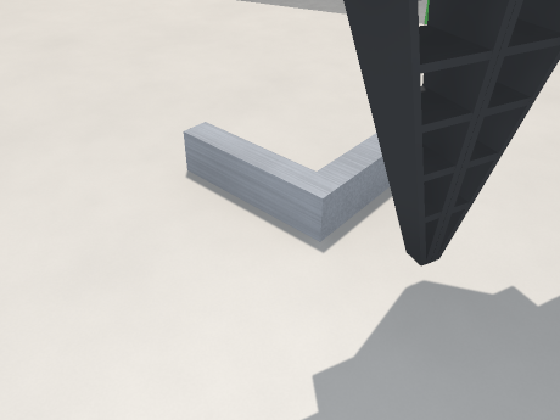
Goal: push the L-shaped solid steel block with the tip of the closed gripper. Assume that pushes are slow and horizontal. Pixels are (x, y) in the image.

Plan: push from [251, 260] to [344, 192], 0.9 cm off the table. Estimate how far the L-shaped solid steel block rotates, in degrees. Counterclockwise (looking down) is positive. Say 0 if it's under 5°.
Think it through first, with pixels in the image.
In the image, it goes mostly right.
The center of mass is at [304, 174].
The push's line passes below the center of mass.
Pushing right, below the center of mass, turns it counterclockwise.
Answer: 30
